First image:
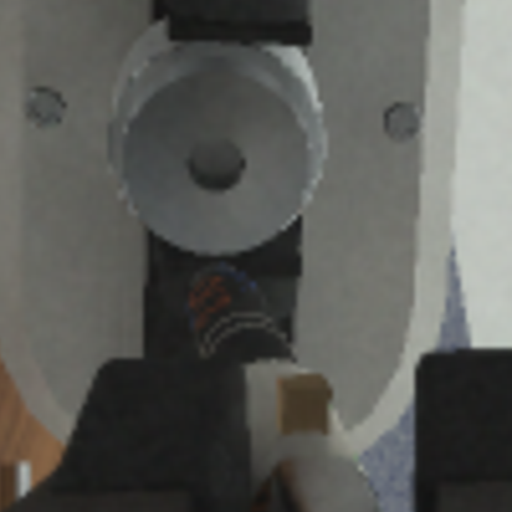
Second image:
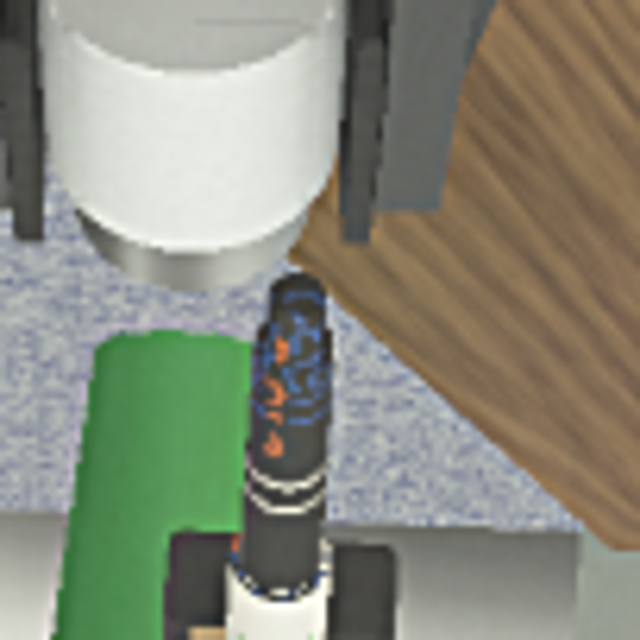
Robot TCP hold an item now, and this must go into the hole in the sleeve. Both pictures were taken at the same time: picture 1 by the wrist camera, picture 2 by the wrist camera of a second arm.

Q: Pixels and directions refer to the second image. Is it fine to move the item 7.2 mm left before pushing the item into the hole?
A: No. Tilt the item's rear end 6° farther from the camera, pivoting on its tip. Then make that move, and push it straight in.
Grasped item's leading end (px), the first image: (217, 288)
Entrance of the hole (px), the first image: (216, 164)
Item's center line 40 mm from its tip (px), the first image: (287, 455)
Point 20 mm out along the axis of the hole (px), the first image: (216, 224)
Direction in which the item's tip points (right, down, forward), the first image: [-0.20, -0.30, 0.93]
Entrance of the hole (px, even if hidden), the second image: (192, 189)
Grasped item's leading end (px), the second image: (297, 294)
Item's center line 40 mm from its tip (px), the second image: (276, 614)
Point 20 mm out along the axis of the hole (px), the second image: (192, 352)
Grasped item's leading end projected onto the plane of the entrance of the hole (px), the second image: (303, 193)
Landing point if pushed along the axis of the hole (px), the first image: (217, 248)
